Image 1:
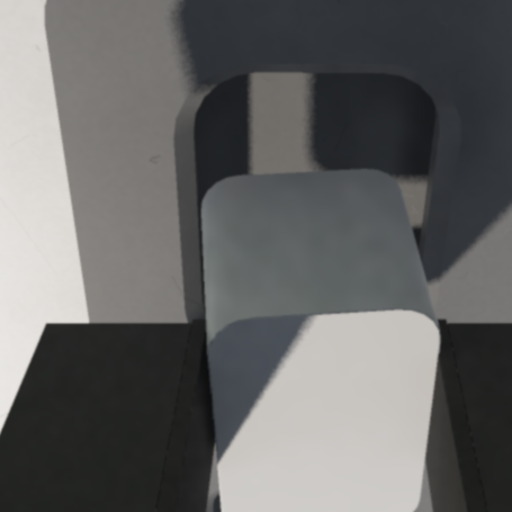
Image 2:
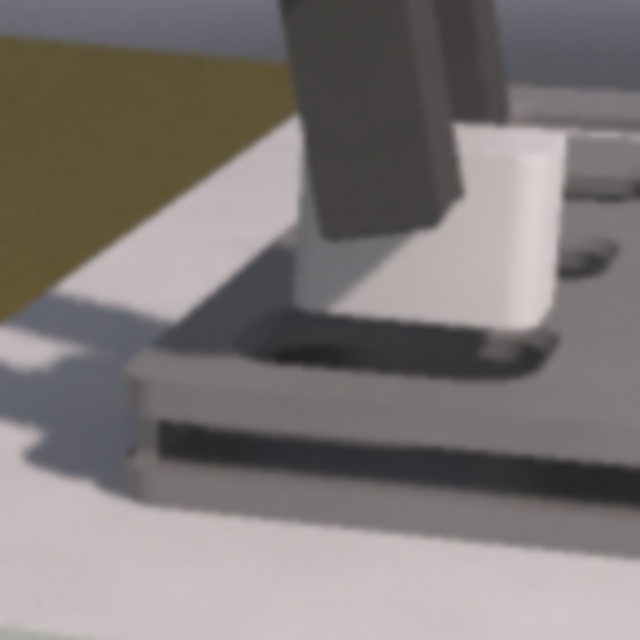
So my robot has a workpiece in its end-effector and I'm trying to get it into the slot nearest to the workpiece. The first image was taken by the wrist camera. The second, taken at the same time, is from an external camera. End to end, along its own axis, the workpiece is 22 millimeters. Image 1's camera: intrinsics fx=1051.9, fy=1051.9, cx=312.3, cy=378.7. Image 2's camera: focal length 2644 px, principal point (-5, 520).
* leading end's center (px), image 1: (302, 289)
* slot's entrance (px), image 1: (314, 230)
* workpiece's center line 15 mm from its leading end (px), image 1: (316, 385)
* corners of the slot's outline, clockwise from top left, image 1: (189, 82), (450, 82), (413, 349), (203, 351)
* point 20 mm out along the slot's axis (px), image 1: (325, 349)
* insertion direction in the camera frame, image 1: [-0.06, -0.69, 0.72]
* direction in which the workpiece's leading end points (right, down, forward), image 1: [-0.10, -0.71, 0.70]
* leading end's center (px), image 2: (423, 303)
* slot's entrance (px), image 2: (395, 342)
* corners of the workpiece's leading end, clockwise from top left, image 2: (286, 309), (322, 277), (556, 298), (532, 332)
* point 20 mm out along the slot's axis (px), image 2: (401, 191)
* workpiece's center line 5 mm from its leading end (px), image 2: (426, 265)
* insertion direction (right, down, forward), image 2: [0.02, 0.94, 0.33]
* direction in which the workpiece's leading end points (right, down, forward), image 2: [-0.02, 0.95, 0.30]
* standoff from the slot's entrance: 5.9 mm
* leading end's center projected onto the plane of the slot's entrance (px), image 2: (421, 347)
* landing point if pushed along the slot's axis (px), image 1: (300, 257)
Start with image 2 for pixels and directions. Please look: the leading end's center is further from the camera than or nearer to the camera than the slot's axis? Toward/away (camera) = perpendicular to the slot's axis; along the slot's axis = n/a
nearer
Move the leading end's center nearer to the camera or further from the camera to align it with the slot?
further
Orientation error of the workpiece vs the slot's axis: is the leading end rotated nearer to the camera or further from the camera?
nearer
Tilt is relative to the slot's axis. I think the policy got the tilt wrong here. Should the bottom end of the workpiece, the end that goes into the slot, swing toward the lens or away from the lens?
away
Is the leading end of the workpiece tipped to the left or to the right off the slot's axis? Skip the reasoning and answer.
left
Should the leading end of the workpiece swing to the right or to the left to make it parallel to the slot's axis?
right
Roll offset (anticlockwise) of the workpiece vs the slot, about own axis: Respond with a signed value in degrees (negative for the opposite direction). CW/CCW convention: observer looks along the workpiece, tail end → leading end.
2
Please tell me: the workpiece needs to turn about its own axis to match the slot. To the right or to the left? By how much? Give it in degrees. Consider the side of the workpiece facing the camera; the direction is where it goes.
2° left
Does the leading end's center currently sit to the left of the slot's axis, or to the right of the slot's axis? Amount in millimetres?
3.4 mm right
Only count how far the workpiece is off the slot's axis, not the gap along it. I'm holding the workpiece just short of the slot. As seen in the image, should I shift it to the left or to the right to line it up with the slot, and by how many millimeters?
To the left, 3.4 mm
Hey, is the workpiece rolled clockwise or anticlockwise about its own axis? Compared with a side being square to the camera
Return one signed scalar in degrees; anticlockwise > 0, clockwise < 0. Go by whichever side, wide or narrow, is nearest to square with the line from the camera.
-10
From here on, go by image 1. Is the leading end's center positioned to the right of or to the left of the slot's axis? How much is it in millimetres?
1.9 mm left
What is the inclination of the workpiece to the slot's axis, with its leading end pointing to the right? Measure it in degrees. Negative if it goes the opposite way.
-3
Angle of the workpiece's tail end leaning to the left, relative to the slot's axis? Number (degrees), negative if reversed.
-3
